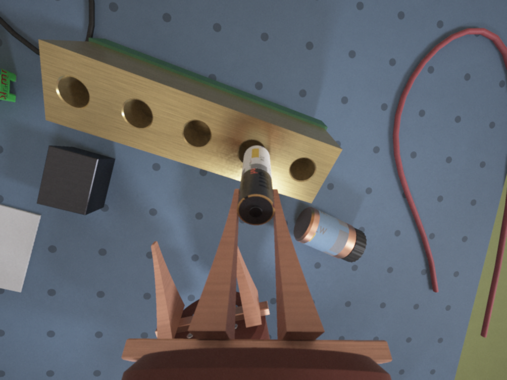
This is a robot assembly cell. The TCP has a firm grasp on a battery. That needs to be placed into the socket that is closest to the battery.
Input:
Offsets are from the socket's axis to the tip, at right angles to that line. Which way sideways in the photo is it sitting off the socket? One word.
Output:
right
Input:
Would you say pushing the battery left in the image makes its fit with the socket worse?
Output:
No
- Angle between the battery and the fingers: 19.6°
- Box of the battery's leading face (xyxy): [244, 145, 269, 169]
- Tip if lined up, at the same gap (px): (251, 153)
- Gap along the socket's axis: 1.7 mm
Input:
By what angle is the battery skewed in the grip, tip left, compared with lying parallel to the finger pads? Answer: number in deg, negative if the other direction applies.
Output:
-0.5
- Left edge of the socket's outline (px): (238, 152)
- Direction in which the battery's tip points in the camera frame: [0.02, -0.51, 0.86]
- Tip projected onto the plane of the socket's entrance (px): (256, 156)
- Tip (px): (256, 157)
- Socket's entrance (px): (251, 152)
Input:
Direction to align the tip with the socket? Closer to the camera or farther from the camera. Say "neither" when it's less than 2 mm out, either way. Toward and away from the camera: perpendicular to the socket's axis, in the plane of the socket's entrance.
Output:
Closer
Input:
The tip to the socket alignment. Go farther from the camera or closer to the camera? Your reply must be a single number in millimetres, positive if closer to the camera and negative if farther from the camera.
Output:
2.8
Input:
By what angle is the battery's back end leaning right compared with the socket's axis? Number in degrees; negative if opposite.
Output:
-0.5
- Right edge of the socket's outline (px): (264, 153)
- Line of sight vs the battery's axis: 22.9°
